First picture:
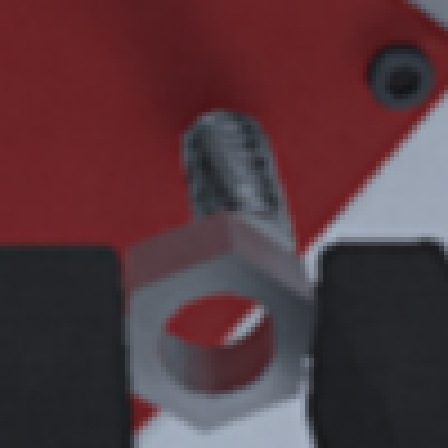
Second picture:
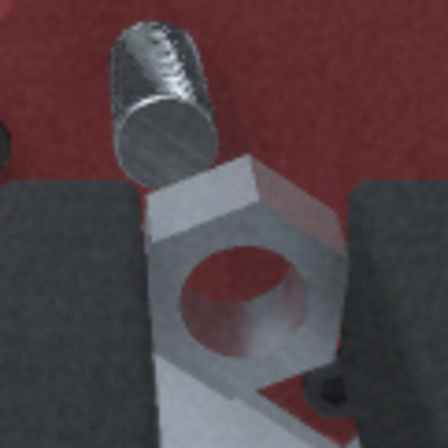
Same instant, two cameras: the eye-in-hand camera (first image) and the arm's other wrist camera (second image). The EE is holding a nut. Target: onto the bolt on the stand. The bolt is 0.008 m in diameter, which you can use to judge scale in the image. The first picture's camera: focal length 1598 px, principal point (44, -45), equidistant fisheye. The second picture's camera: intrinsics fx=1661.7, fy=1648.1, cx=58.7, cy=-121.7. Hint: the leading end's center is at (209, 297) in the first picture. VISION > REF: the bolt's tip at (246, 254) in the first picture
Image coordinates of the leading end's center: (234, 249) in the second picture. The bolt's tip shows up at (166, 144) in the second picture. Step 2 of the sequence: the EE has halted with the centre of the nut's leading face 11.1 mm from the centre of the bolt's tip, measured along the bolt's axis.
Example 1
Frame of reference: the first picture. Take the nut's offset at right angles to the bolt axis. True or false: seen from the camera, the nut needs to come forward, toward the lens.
False

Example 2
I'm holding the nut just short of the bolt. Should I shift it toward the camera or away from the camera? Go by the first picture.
I should shift it away from the camera.

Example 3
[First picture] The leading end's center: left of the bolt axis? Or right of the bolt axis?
left

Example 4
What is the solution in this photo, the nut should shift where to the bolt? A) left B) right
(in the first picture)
B

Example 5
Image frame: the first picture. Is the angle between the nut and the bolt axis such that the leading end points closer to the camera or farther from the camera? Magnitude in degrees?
4° farther
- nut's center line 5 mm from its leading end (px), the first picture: (216, 332)
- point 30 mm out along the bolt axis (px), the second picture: (196, 346)
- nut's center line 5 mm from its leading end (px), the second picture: (241, 287)
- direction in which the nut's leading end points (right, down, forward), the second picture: [0.01, -0.29, 0.96]
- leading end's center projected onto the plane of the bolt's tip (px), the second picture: (219, 183)
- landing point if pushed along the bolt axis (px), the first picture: (198, 220)
